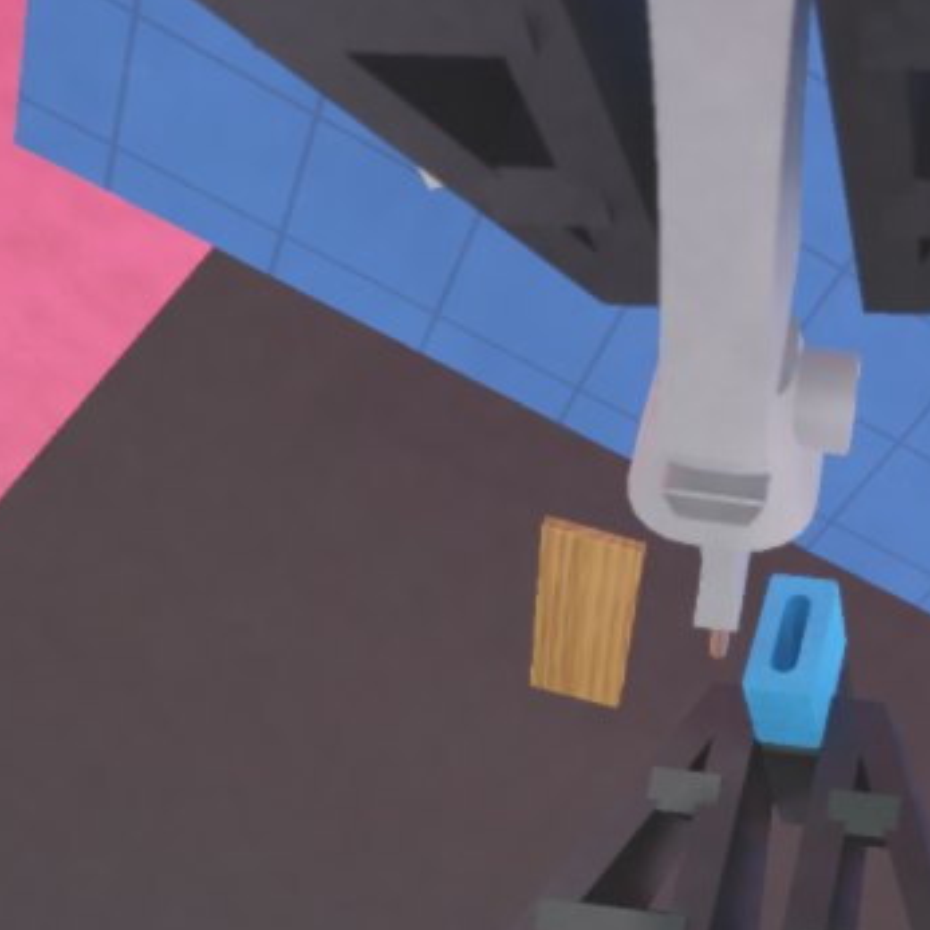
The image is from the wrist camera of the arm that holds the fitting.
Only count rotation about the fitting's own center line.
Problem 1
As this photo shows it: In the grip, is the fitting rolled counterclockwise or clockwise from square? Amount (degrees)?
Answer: 0 degrees
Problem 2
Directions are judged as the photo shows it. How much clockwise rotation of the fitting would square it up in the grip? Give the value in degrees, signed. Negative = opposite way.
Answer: 0
